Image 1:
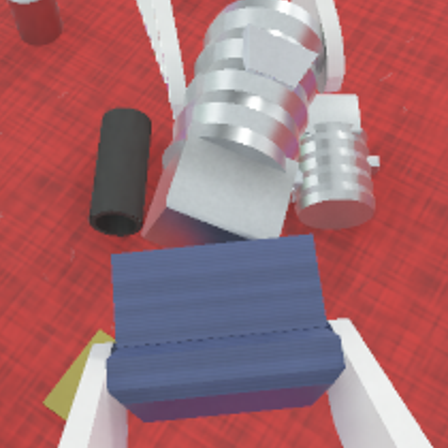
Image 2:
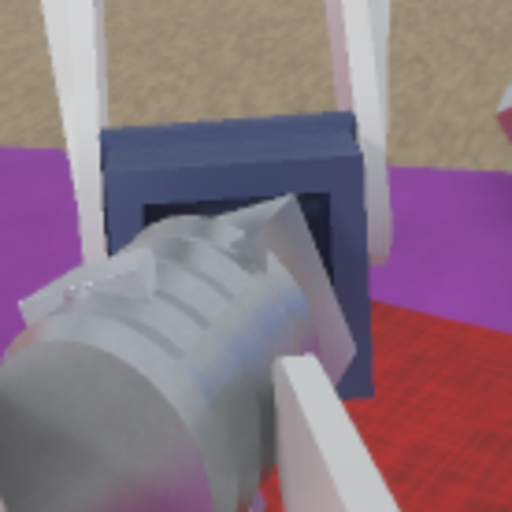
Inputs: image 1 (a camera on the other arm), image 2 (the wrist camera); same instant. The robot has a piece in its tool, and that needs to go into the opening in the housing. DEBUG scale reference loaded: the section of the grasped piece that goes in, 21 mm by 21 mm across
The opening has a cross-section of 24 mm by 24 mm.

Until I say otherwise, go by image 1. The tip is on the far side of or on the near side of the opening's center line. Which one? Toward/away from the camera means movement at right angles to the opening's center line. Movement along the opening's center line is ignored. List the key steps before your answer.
Image 1: tip at (203, 242), opening at (213, 272)
Image 2: tip at (252, 289), opening at (240, 287)
Let g be the gap along the axis, d the offset away from image 1's camera, and s the offset to the right in image 1
s ≈ -1.2 mm
In image 1 it looks 5.6 mm out along the axis: 0.96 g - 0.28 d = 5.6
In image 2 it looks 0.5 mm out along the axis: 0.32 g + 0.94 d - 0.09 s = 0.5
Solving: g = 5.4 mm, d = -1.4 mm
So: Near side
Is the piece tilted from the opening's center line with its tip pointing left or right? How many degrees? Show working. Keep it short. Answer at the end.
Tip at (203, 242)
30 mm back along its center line: (246, 107)
If it were straight, that would be at (189, 100)
The difference has a component of 55.8 px right
At about 5.01 px/mm, that's 55.8 / 5.01 = 11.1 mm
Its tail end leans asin(11.1 / 30) = 22° that way, so its tip points left
So: 22 degrees left
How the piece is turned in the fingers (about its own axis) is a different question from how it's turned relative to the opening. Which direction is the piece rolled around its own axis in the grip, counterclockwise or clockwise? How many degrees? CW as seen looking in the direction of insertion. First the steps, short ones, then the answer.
Across its tip, its midline runs from (153, 223) to (253, 261)
Square in the fingers, that would run from (152, 229) to (256, 256)
So it's rolled about 19° counterclockwise
So: 19 degrees counterclockwise
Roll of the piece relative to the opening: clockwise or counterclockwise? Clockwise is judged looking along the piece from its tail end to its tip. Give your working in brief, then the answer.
Across its tip, its midline runs from (153, 223) to (253, 261)
Matched to the opening, that would run from (152, 229) to (256, 256)
So it's rolled about 19° counterclockwise
So: Counterclockwise
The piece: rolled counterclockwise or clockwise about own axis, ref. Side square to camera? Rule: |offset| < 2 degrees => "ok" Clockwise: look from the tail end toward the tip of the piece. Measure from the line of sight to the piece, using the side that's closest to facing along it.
Counterclockwise
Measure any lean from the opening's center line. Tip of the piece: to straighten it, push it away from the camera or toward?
Away
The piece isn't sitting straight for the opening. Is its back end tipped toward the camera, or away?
Away
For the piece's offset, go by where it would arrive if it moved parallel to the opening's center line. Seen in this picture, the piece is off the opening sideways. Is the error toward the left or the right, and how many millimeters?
Toward the left, 1.2 mm
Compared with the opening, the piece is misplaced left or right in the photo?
Left
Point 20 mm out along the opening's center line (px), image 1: (203, 173)
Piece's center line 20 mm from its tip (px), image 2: (195, 355)
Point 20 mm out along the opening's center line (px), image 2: (249, 342)
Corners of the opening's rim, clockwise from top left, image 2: (141, 205), (329, 191), (337, 368), (156, 379)
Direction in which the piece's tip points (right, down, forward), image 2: [0.41, -0.28, 0.87]
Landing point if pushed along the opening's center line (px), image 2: (249, 276)
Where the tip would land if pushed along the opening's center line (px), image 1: (206, 270)
